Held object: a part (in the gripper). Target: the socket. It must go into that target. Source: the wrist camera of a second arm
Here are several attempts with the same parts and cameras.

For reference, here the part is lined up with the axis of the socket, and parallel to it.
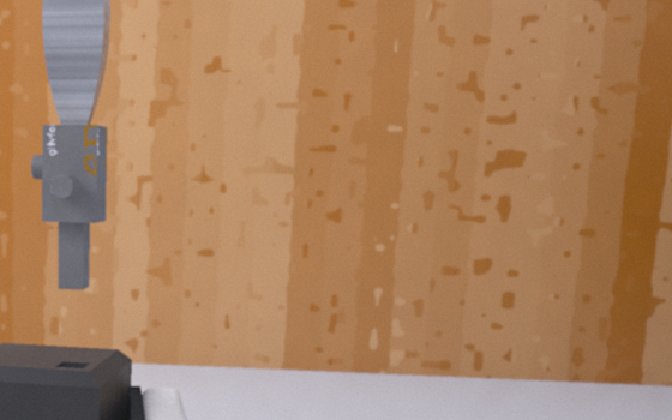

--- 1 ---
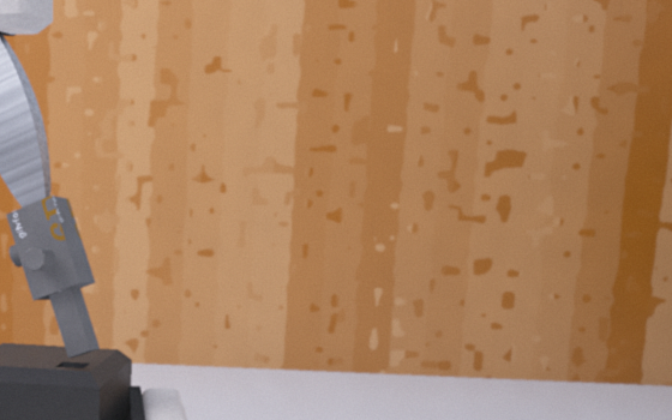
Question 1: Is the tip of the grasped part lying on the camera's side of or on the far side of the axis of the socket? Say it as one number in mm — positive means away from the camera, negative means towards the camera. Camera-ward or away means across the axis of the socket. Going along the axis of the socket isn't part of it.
0.7
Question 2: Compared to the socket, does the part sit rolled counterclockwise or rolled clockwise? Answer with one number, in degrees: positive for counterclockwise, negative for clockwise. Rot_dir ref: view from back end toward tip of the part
-7.6
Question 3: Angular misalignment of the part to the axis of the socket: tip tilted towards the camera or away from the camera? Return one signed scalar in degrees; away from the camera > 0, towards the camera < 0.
-14.0
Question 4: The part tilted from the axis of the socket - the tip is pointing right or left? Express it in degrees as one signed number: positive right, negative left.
18.3
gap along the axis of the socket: 1.9 mm

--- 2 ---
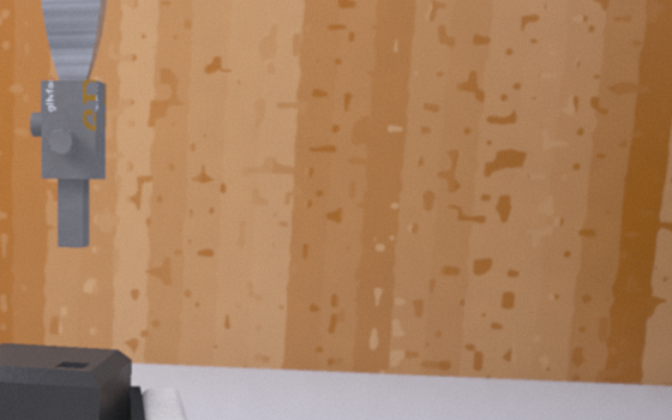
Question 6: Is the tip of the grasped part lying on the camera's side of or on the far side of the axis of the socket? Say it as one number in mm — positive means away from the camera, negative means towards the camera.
0.2
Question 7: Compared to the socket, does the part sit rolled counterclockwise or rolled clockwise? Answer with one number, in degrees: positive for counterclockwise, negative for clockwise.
0.0
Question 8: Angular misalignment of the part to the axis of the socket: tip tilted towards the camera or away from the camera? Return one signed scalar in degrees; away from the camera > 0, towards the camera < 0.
-0.1
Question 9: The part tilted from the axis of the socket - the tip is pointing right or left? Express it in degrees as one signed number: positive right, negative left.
0.4
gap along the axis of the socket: 19.6 mm

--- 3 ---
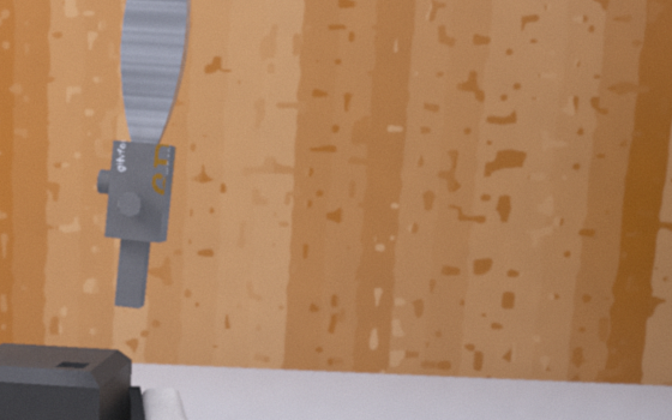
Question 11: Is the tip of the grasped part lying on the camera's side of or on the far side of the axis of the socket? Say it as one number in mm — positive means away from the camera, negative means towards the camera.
-1.9
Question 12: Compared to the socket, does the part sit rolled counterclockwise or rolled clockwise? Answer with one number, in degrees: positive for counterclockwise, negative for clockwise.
0.0
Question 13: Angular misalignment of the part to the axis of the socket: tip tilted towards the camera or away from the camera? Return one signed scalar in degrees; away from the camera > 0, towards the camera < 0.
0.0
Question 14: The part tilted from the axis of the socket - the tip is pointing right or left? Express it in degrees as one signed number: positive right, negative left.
-4.3
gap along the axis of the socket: 10.3 mm

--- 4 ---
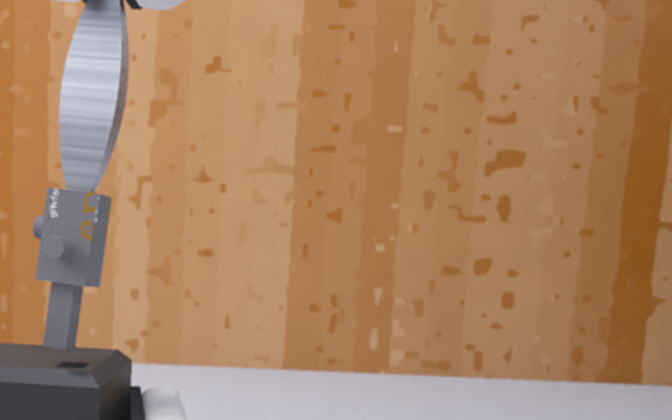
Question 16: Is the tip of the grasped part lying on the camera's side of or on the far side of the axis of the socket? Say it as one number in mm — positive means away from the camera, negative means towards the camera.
2.1
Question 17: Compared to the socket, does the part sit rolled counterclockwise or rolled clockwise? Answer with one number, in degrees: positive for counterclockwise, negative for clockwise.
-7.4
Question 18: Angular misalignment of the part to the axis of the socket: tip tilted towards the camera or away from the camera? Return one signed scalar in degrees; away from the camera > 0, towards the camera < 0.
-3.9
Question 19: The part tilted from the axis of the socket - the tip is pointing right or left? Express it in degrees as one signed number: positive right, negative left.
-7.3
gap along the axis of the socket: 2.6 mm
